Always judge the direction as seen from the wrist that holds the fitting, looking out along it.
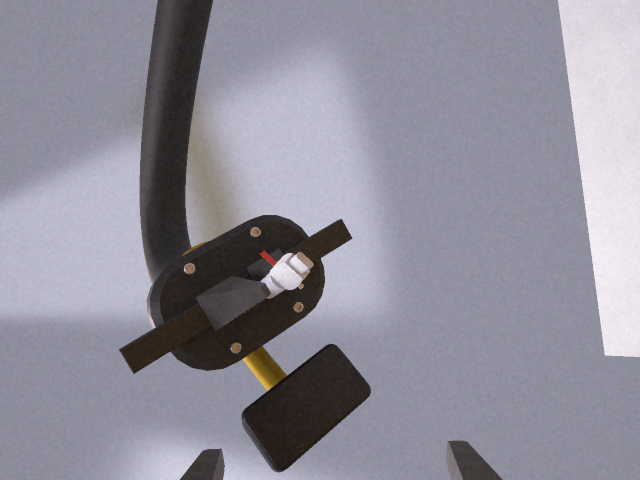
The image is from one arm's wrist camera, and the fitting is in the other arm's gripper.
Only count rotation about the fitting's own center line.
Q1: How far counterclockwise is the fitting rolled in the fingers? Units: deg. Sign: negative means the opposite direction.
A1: -17
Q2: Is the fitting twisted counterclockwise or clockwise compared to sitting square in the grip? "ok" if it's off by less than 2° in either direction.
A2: Clockwise
